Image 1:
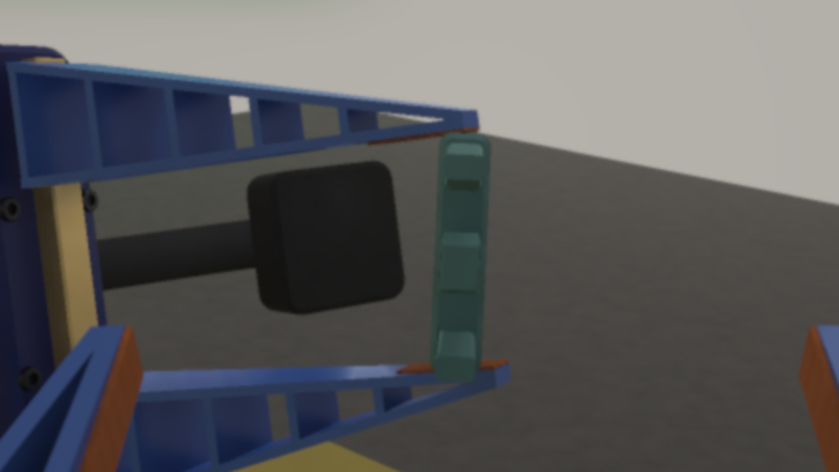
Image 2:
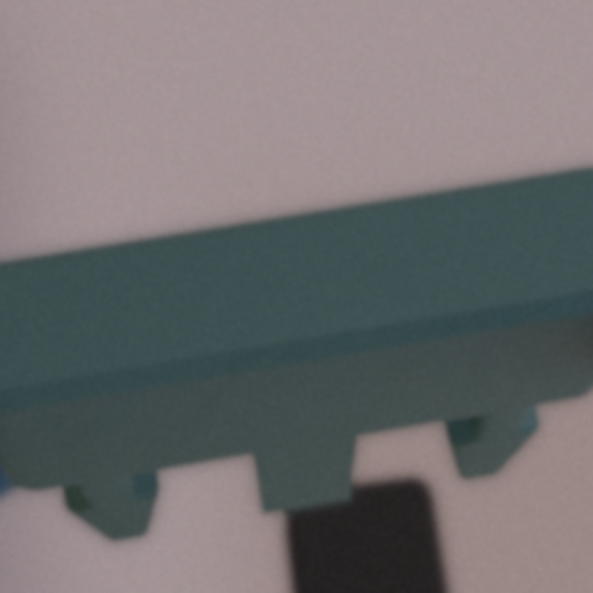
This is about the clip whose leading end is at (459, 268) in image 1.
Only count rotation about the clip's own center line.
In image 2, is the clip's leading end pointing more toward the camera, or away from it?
Away
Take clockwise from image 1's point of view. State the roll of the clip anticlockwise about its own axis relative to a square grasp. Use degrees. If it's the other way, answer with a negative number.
-10
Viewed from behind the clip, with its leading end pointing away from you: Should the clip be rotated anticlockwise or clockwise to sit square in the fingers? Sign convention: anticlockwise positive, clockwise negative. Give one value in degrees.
-10
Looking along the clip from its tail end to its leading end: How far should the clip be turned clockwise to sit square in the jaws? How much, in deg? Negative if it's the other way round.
10
